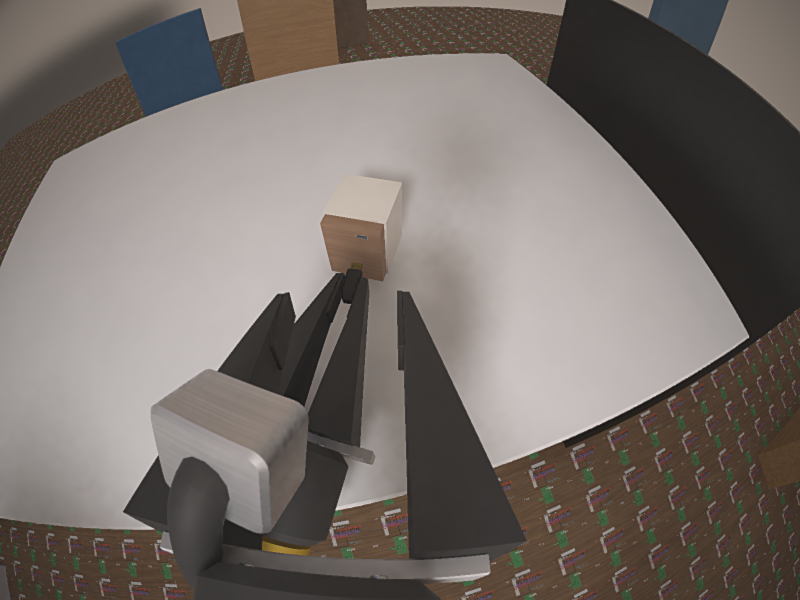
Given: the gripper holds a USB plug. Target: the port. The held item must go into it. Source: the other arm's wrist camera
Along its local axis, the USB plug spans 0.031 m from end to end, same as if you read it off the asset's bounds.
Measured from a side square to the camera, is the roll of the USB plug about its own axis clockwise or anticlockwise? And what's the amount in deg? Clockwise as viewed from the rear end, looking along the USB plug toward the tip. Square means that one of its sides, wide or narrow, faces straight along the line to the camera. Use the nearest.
Unclear from this view: somewhere between 5° anticlockwise and 39° anticlockwise. I'd look again from closer, or from another side.

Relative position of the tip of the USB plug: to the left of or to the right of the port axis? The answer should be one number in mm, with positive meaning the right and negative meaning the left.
4.2

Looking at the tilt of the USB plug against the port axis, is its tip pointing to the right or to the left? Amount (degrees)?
left, 6°

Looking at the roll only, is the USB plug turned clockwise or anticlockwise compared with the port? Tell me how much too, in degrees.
Can't tell exactly from this view: somewhere between 24° clockwise and 10° anticlockwise. I'd look again from closer, or from another side.
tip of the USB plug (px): (357, 263)
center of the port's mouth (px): (361, 237)
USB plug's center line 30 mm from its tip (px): (347, 300)
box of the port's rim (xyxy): [356, 235, 367, 239]
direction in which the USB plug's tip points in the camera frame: [0.14, -0.84, 0.53]
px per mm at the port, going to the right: 1.4
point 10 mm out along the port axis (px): (357, 247)
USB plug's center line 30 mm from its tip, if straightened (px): (342, 299)
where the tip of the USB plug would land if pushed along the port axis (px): (367, 238)
